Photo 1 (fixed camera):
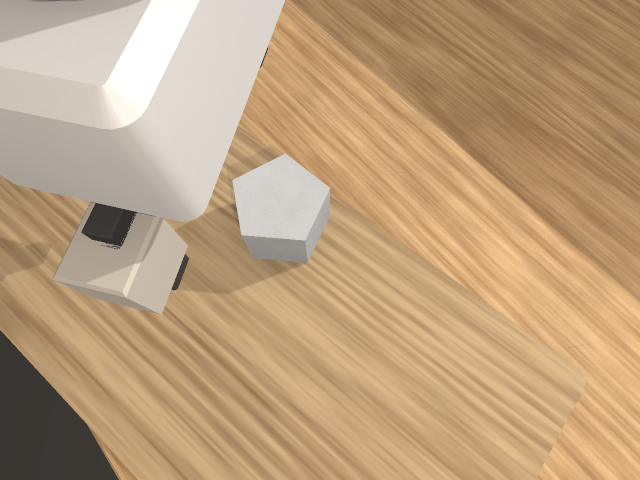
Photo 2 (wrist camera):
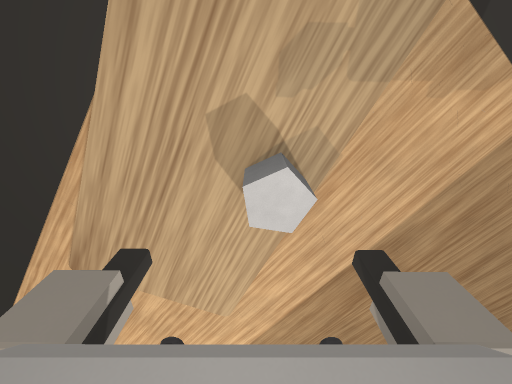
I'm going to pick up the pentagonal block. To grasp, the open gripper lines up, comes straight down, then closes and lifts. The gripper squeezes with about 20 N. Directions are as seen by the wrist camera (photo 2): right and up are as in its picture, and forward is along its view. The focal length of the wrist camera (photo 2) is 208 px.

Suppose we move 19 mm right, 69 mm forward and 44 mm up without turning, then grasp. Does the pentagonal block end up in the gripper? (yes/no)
no

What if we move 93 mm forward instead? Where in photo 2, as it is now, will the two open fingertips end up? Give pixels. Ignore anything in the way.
[202, 224] and [305, 225]

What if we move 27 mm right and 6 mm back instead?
[205, 260] and [419, 261]

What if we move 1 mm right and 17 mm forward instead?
[168, 247] and [340, 248]

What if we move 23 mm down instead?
[151, 305] and [352, 306]

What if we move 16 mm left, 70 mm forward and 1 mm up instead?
[176, 227] and [293, 228]

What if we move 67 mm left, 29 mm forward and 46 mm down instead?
[63, 317] and [220, 317]

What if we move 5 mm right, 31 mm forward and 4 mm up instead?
[184, 234] and [336, 235]
